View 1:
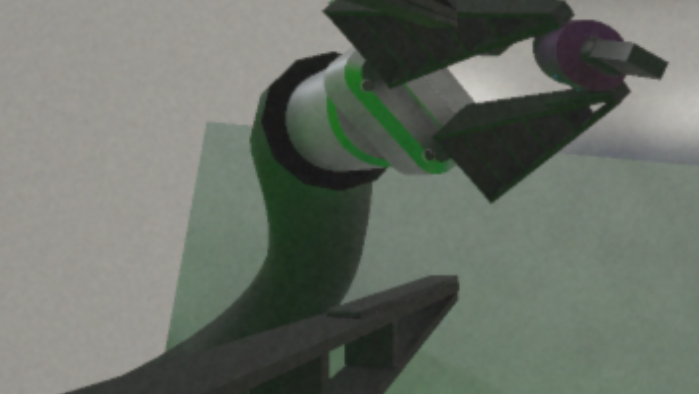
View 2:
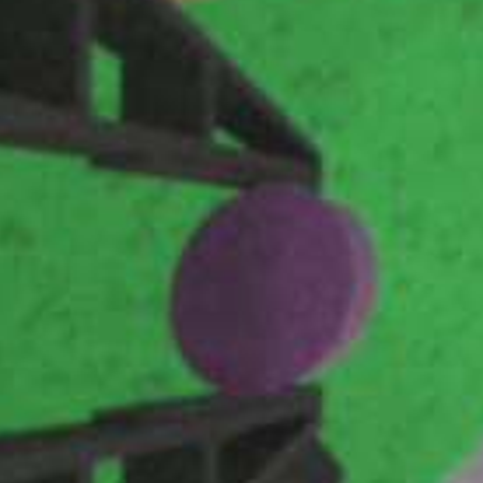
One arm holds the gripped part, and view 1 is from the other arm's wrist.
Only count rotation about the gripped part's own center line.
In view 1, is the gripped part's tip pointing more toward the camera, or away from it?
toward
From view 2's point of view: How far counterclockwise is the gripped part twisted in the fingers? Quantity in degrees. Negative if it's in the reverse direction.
-25
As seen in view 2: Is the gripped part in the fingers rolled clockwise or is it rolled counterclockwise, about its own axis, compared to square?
clockwise
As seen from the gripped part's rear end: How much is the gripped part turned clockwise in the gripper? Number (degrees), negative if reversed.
25
